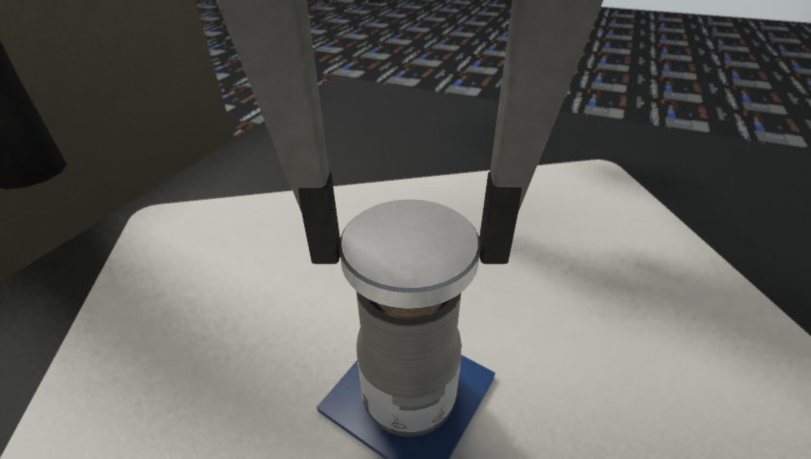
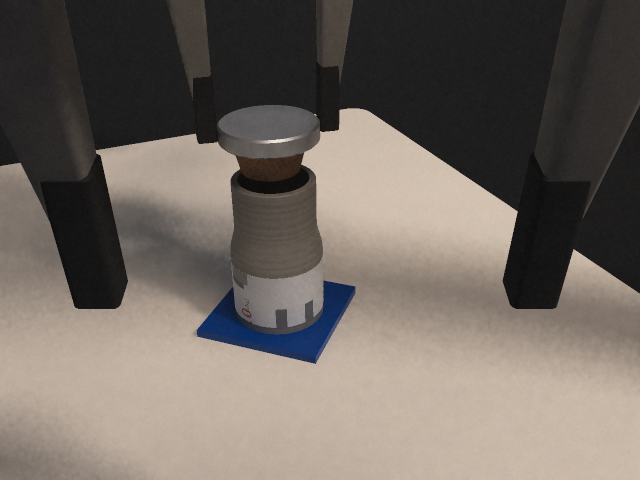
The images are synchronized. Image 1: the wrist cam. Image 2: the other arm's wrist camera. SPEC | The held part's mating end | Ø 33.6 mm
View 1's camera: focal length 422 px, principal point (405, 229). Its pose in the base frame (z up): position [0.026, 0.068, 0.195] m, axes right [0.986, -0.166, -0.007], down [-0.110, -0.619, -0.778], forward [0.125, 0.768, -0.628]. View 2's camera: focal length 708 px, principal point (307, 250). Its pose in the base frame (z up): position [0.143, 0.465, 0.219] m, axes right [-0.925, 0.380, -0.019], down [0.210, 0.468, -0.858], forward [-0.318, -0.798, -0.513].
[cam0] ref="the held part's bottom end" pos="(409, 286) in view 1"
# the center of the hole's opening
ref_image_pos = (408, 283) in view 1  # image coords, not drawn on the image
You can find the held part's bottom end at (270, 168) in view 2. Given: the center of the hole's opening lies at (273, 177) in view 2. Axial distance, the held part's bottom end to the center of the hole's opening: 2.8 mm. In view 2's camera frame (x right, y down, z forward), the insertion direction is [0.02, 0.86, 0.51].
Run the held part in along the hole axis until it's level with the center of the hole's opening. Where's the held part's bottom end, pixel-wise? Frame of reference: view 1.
(409, 292)

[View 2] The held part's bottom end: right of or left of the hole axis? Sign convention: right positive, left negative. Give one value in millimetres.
-1.0

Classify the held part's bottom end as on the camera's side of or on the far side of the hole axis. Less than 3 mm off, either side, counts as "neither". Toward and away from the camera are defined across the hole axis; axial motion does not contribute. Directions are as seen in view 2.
Far side

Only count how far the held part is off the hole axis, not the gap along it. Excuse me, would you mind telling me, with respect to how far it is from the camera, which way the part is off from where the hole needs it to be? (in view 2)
Too far from the camera

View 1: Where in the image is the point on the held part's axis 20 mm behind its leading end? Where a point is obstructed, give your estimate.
(409, 245)

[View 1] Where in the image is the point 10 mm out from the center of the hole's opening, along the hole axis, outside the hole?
(408, 264)

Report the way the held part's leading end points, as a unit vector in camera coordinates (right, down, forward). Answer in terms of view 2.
[0.02, 0.86, 0.51]

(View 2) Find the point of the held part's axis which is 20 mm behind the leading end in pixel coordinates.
(268, 128)

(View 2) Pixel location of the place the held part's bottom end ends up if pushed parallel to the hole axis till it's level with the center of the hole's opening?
(270, 174)

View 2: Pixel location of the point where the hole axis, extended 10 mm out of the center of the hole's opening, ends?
(272, 158)

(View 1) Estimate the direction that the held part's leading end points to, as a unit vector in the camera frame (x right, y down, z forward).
[0.01, 0.78, 0.63]
